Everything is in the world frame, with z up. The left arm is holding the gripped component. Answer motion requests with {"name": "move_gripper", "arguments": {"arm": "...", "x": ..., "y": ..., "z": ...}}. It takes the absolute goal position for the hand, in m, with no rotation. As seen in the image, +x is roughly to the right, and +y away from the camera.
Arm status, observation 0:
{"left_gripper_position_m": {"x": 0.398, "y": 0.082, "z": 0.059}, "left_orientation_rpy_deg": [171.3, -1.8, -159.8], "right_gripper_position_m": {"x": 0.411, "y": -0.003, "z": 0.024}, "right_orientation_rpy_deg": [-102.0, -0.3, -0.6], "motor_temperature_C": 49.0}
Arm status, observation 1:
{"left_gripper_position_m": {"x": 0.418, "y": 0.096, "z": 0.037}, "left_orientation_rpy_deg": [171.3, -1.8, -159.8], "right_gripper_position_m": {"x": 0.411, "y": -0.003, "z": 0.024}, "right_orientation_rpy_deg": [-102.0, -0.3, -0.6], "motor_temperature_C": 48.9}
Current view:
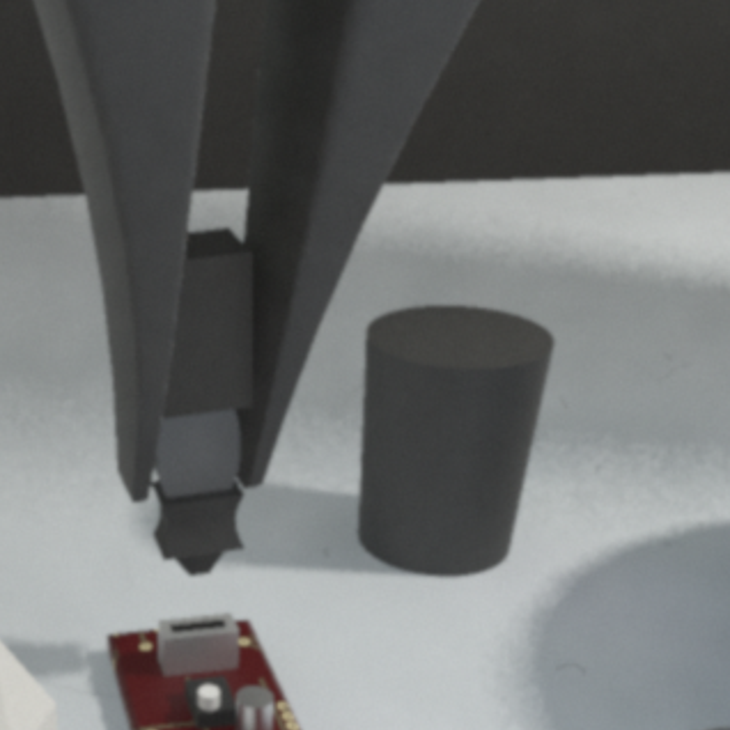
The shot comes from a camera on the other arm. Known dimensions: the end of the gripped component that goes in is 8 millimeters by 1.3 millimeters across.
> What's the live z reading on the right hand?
0.024 m

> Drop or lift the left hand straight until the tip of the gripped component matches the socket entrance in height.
{"name": "move_gripper", "arguments": {"arm": "left", "x": 0.418, "y": 0.096, "z": 0.030}}

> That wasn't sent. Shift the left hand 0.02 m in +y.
{"name": "move_gripper", "arguments": {"arm": "left", "x": 0.418, "y": 0.116, "z": 0.037}}
